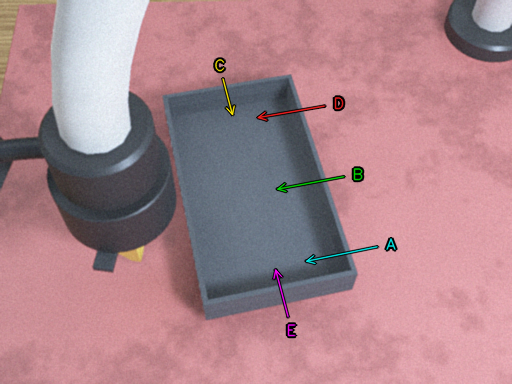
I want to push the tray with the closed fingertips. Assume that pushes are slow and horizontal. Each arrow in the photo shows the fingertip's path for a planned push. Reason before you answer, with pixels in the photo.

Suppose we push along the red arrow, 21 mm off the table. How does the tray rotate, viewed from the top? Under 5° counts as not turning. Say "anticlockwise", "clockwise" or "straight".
Center of mass: [252, 191]
Path: [324, 106] to [258, 117]
Looking along the push, its line passes 69 mm right of the center of mass.
Pushing on the right turns it counterclockwise.
Answer: anticlockwise
